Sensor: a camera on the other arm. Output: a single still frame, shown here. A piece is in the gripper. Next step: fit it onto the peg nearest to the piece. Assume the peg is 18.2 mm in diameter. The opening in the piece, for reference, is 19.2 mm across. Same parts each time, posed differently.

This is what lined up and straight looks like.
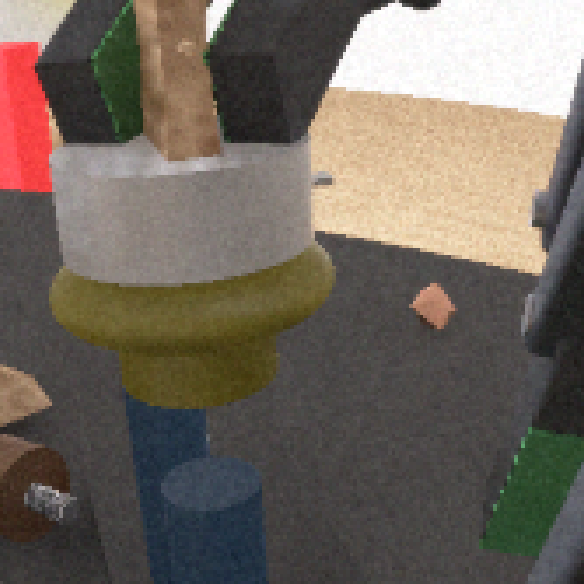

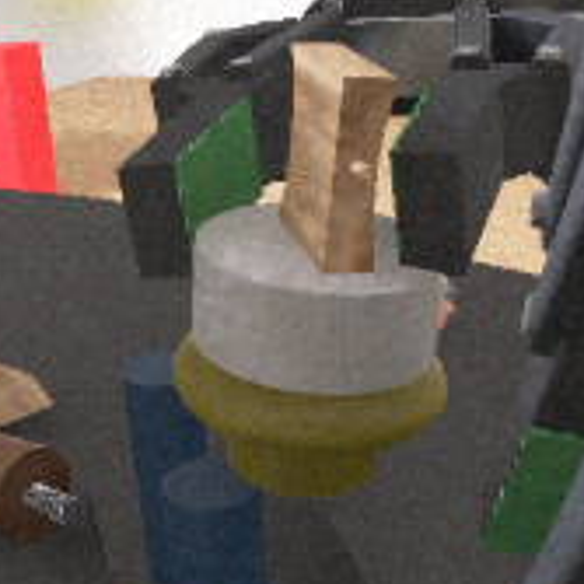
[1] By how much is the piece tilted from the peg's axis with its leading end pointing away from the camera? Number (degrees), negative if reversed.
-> +2.6
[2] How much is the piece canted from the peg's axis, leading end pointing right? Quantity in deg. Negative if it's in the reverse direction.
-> -6.6
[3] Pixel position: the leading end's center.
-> (301, 456)

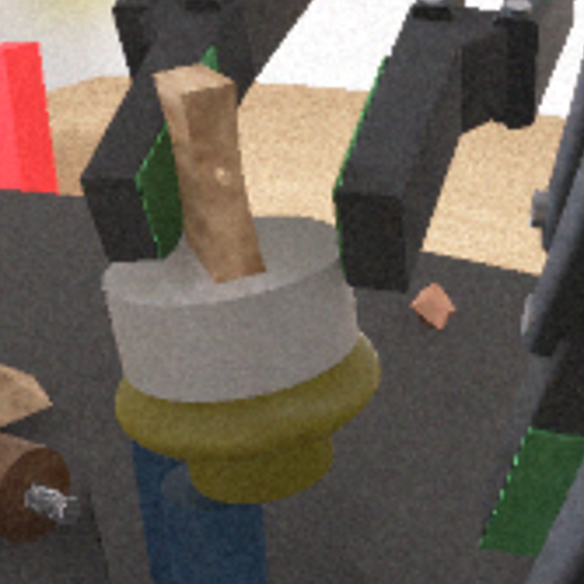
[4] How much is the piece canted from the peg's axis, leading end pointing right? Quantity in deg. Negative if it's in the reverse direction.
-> +5.7
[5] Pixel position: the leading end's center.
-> (261, 463)

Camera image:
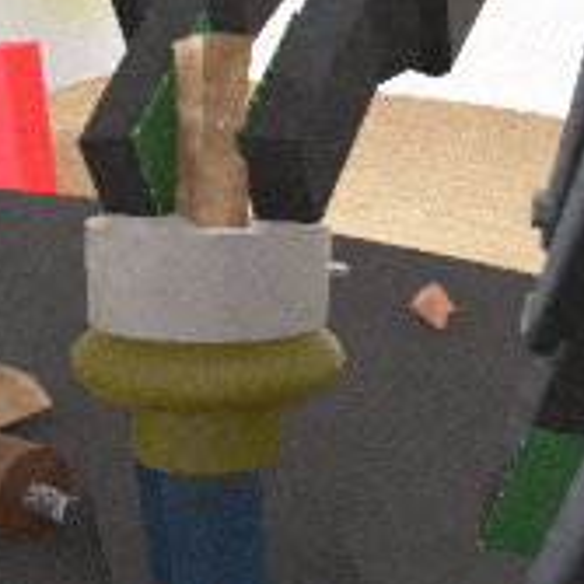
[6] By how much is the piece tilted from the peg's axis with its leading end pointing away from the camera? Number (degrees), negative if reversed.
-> -10.5
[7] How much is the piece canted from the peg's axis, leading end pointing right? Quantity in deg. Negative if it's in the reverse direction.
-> -5.2
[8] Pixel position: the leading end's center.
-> (207, 449)

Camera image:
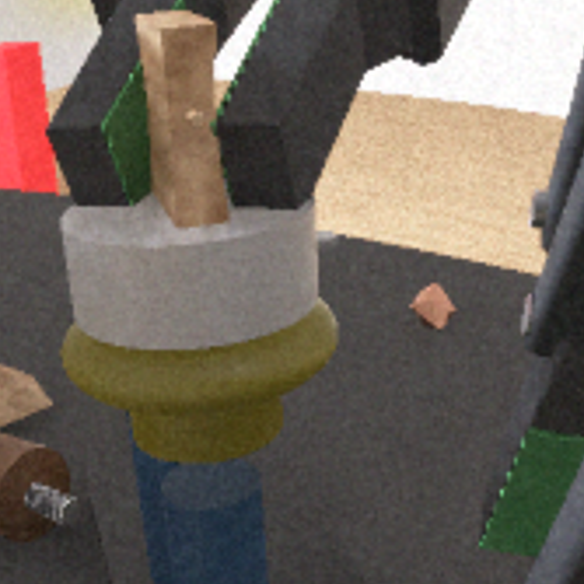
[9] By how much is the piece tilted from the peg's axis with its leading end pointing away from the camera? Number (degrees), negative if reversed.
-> 0.0
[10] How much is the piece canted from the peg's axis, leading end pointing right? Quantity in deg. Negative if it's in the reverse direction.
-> 0.0
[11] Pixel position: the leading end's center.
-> (207, 426)

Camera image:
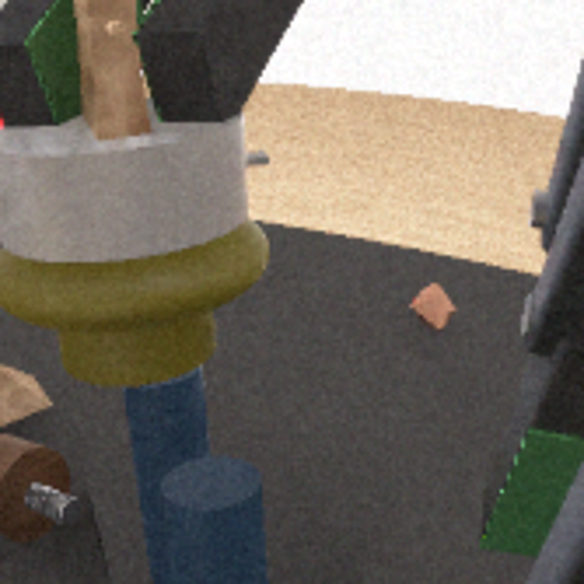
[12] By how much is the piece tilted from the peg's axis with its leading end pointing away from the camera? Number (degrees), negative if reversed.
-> +0.2
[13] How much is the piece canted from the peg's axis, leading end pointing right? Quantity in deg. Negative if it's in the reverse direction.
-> -0.4
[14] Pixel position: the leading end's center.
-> (138, 352)

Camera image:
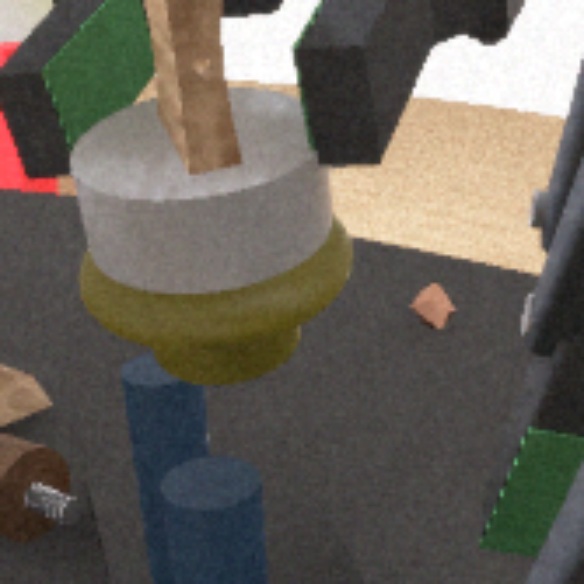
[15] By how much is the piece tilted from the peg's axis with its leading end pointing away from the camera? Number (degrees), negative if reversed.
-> +12.7
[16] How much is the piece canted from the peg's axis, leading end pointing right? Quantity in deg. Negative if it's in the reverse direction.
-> +3.1
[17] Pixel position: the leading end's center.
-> (226, 339)

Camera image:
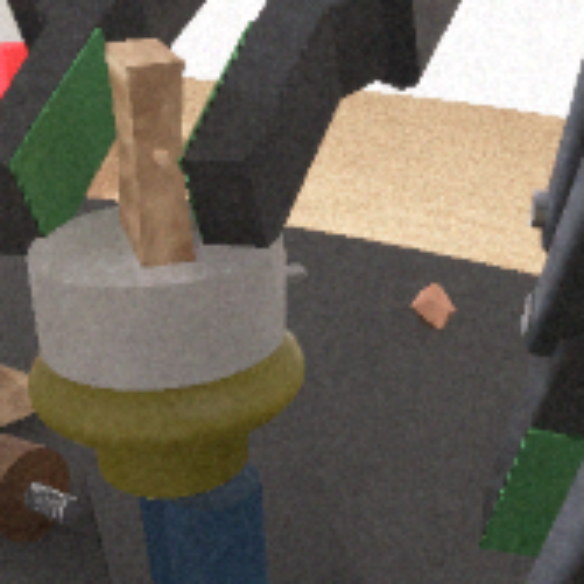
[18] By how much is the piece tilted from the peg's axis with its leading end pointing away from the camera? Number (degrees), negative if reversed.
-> +1.3
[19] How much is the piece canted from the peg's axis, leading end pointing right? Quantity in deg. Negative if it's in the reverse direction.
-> -1.4
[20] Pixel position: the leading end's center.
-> (173, 457)
